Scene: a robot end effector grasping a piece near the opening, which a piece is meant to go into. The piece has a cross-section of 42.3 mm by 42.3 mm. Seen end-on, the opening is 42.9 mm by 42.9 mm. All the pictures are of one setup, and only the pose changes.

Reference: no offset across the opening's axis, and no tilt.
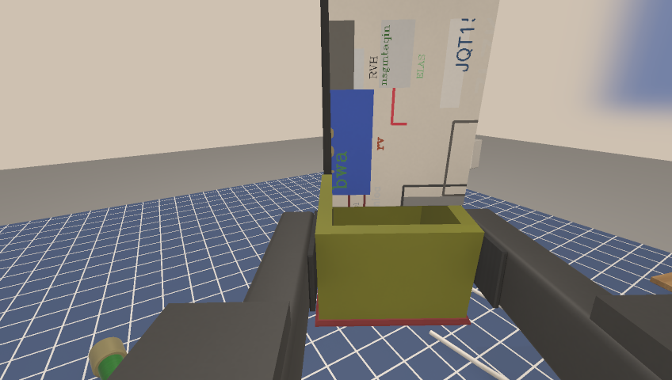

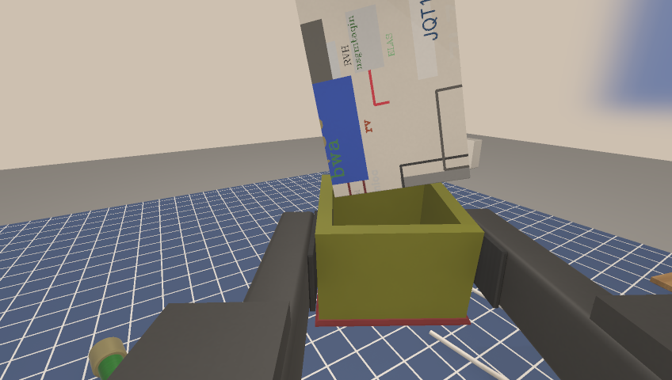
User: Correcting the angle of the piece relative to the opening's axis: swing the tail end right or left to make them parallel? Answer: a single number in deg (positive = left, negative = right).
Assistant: -12
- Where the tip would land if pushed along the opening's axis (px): (395, 197)
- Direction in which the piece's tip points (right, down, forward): [0.19, 0.95, 0.23]

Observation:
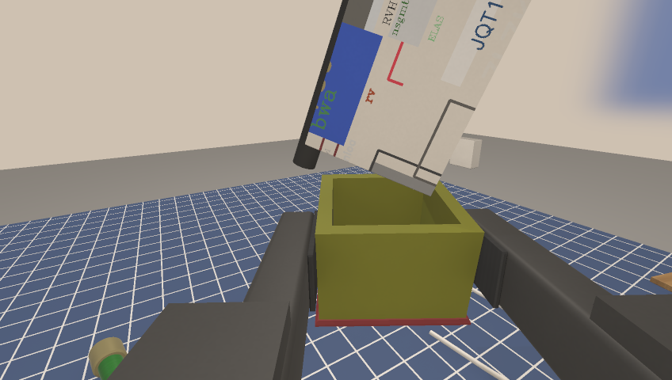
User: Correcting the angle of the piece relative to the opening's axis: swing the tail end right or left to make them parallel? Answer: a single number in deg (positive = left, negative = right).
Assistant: 19
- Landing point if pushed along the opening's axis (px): (373, 197)
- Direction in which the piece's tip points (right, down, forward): [-0.32, 0.87, 0.38]

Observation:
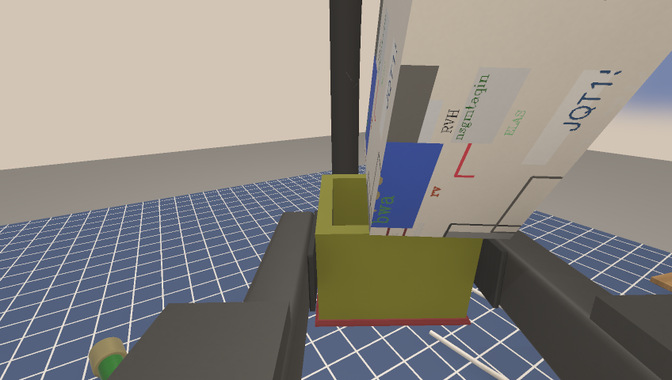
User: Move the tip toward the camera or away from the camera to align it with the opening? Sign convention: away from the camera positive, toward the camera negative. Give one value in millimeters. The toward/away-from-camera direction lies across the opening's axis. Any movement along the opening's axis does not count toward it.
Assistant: 8.4
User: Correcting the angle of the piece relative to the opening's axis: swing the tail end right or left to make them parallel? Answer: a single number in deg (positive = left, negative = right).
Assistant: 7
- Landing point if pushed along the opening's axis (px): (424, 210)
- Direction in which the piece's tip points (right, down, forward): [-0.02, 0.66, 0.75]

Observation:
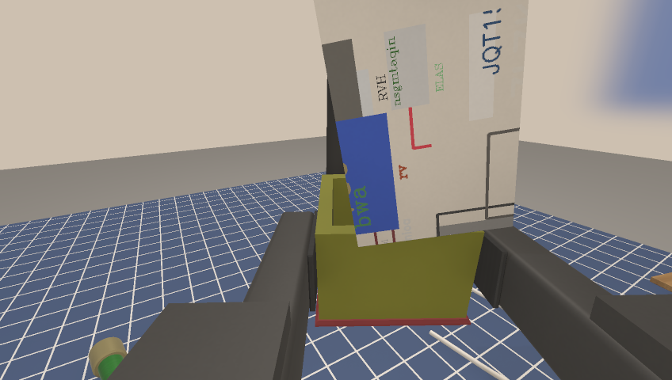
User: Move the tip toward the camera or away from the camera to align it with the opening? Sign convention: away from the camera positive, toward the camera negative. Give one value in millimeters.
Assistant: 13.4
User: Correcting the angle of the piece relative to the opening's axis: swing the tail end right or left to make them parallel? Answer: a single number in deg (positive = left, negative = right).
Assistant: -9
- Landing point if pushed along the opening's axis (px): (415, 216)
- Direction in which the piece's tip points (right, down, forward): [0.18, 0.90, 0.40]

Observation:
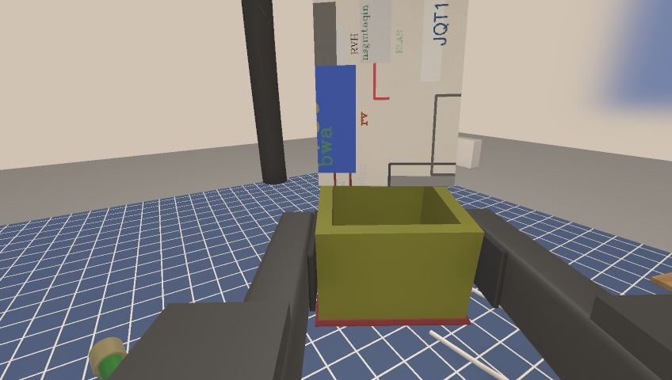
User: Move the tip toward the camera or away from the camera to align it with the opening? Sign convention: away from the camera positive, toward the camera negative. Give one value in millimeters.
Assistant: 0.4
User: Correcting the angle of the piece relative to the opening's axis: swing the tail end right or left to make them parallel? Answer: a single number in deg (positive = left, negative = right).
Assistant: -2
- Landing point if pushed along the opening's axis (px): (380, 197)
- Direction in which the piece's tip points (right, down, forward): [0.02, 0.97, 0.23]
